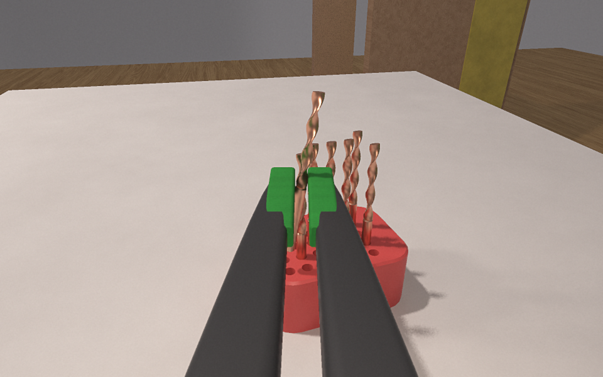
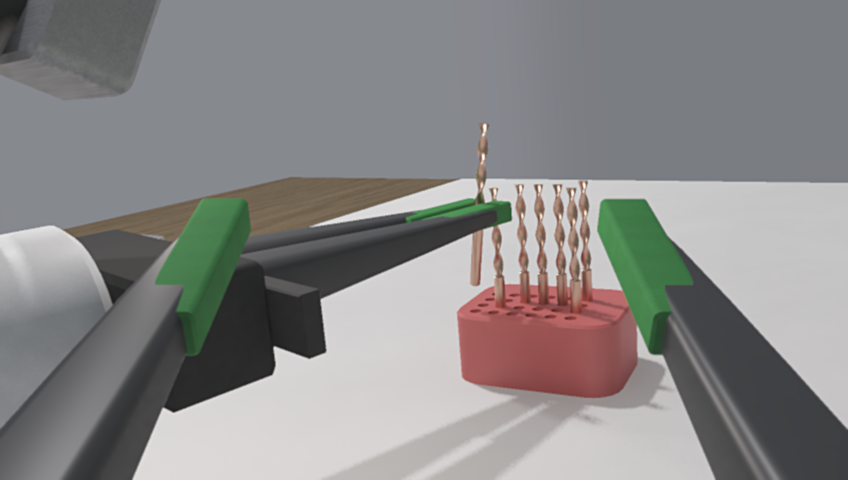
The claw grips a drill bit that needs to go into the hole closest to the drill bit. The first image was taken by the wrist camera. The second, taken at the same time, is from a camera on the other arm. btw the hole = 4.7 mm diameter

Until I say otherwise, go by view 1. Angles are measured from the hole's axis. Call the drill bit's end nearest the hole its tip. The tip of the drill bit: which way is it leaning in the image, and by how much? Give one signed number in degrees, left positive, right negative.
9°
